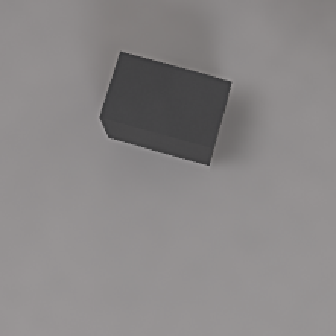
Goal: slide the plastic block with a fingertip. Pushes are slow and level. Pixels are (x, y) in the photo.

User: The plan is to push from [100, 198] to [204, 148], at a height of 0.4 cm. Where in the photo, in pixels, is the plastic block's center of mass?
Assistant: [166, 111]

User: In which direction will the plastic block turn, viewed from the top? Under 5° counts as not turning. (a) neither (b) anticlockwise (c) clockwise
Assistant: b
